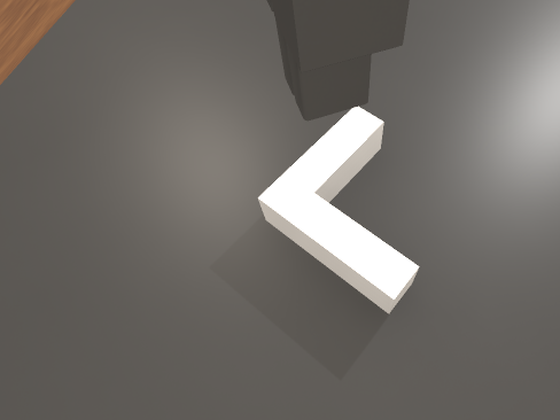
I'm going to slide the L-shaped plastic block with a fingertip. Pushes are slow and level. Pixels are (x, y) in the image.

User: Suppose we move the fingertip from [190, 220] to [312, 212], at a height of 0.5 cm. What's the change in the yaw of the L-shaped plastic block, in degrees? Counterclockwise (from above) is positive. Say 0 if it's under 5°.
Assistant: 0
